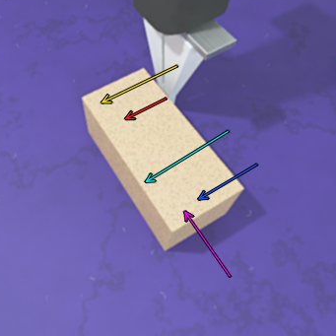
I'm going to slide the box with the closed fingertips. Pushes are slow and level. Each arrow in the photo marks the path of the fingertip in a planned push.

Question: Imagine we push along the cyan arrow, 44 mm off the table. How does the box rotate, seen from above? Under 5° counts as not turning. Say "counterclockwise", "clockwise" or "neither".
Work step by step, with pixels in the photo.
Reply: The push goes from [228, 131] to [146, 181].
In the photo, it goes mostly left.
The center of mass is at [153, 155]. Projected to the push's height, it's at [155, 145].
The push's line passes below the center of mass.
Pushing left, below the center of mass, turns it clockwise.
Answer: clockwise
